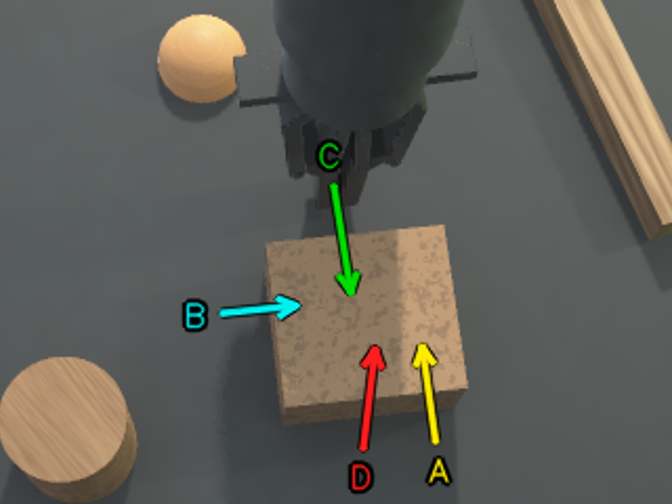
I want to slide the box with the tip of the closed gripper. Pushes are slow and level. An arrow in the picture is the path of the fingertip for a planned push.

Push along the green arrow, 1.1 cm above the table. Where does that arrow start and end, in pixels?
From (333, 186) to (350, 291)

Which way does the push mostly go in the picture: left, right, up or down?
down

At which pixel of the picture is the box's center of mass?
(361, 326)

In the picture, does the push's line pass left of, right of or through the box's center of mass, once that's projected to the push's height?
Through it

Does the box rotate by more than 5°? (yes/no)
no
